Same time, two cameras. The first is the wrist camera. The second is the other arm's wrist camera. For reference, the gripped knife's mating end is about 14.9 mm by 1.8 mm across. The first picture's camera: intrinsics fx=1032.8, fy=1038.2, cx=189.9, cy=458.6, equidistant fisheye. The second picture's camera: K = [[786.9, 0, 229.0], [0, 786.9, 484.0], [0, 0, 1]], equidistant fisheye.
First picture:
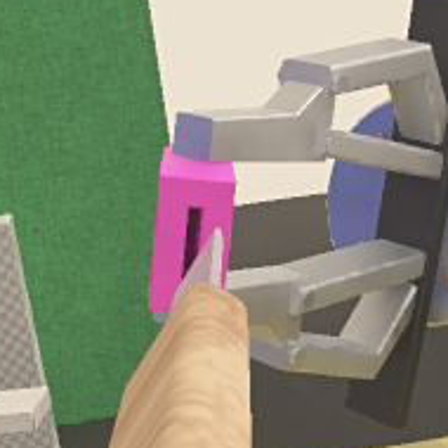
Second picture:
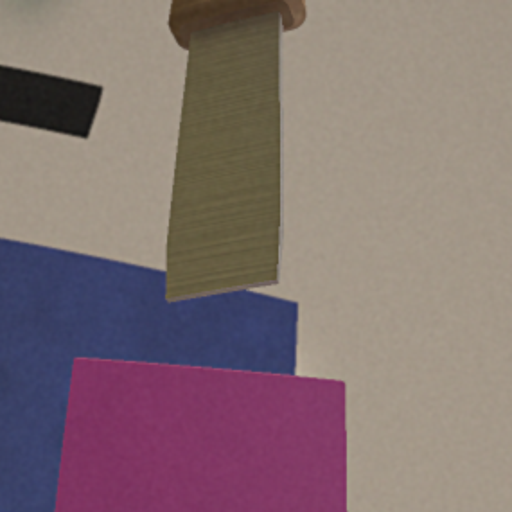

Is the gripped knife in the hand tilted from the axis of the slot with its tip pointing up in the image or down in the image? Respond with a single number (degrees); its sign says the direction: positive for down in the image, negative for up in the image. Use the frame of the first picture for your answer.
0.3
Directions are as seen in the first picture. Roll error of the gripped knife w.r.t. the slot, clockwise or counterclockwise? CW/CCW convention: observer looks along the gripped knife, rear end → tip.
clockwise
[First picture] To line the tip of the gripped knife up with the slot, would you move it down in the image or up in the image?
down
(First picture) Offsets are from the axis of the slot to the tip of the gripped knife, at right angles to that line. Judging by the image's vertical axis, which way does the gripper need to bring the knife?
Down
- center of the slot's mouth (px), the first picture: (191, 246)
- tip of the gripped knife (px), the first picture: (199, 258)
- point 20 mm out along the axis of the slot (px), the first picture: (191, 272)
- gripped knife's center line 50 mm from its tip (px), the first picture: (186, 342)
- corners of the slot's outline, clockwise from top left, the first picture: (188, 208), (202, 209), (194, 284), (181, 283)
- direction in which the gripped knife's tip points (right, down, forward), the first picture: [0.04, -0.42, 0.90]
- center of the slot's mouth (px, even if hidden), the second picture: (204, 397)
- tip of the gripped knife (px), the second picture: (221, 291)
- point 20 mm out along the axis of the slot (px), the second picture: (213, 253)
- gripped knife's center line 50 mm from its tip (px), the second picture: (235, 40)
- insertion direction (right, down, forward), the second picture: [-0.04, 0.94, -0.33]
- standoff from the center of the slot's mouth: 14 mm
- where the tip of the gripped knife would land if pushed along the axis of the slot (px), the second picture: (216, 393)
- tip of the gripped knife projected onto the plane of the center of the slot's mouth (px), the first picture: (198, 242)
